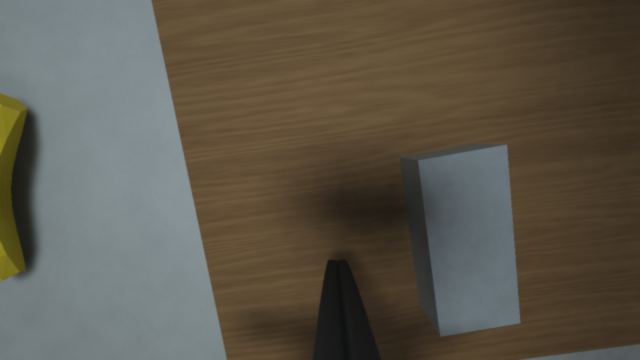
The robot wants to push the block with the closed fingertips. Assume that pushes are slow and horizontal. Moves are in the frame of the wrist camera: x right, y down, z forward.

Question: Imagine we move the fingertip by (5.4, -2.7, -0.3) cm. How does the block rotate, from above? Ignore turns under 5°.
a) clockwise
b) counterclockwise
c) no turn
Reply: a

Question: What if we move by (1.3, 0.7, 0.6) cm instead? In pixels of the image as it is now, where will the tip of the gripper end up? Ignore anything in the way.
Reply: (362, 276)
